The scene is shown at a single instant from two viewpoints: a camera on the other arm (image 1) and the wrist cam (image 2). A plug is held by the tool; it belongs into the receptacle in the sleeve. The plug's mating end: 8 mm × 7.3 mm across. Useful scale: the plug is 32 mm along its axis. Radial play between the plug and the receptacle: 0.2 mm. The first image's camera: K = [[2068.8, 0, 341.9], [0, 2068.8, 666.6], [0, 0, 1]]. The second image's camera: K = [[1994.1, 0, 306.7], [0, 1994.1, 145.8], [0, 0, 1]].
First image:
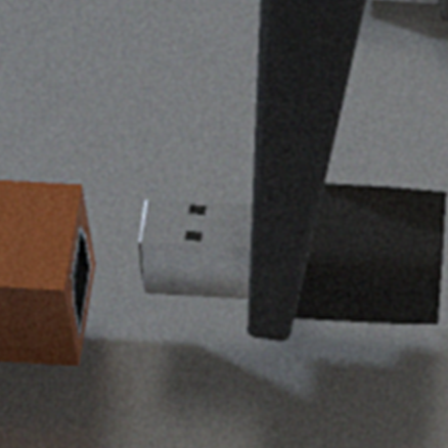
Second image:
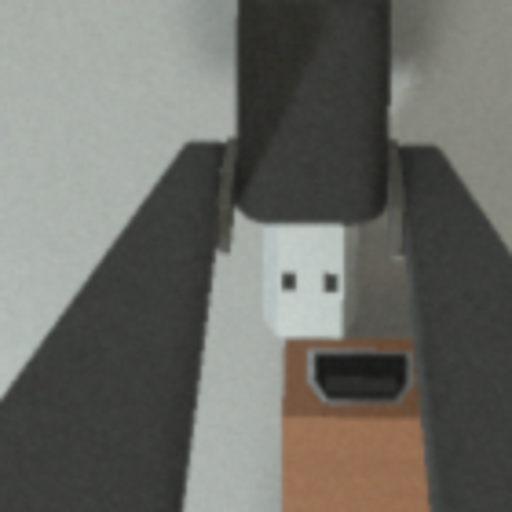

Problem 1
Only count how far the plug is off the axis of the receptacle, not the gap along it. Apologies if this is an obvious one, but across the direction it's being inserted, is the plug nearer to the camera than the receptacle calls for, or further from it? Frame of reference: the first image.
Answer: further
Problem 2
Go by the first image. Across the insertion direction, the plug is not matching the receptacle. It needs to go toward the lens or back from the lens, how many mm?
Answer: Toward the lens, 2.5 mm.
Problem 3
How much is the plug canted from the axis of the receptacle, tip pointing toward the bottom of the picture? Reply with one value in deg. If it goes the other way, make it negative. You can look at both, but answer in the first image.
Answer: 0.2
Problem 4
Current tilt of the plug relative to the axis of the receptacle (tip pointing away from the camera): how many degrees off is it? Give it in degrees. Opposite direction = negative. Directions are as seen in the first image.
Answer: 0.2
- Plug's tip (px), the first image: (145, 242)
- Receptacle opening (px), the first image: (80, 276)
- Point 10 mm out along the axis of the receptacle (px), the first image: (174, 281)
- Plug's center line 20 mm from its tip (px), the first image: (331, 252)
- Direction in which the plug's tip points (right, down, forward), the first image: [-1.00, -0.06, 0.04]
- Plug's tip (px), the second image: (309, 317)
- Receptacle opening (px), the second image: (360, 376)
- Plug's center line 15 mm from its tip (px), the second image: (312, 165)
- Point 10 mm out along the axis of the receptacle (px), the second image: (363, 279)
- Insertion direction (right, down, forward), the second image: [-0.01, 0.90, 0.44]
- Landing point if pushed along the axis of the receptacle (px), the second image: (308, 378)
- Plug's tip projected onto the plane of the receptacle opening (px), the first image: (85, 238)
